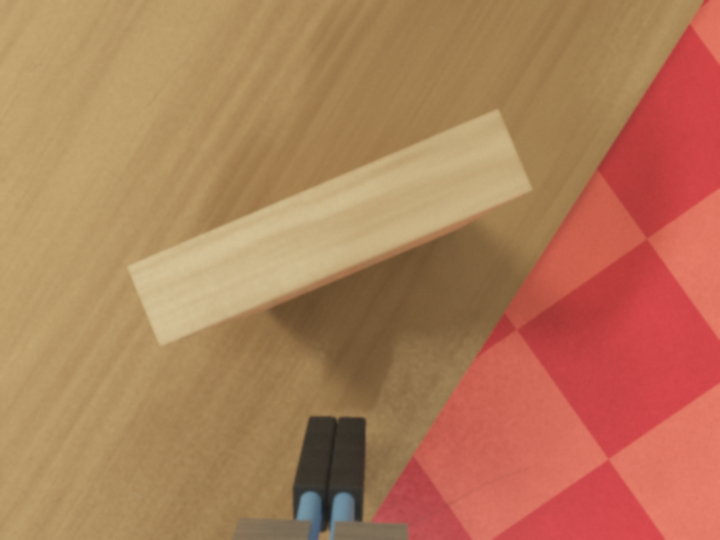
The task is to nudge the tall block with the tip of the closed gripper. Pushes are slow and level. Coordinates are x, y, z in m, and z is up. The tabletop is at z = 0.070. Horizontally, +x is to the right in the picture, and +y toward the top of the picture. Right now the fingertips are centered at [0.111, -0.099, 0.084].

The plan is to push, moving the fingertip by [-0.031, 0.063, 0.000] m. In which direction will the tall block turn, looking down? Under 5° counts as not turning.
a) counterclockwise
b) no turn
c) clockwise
c

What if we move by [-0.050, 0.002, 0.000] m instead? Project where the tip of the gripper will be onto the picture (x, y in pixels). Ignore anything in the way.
[153, 426]

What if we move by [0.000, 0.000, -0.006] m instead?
[338, 430]
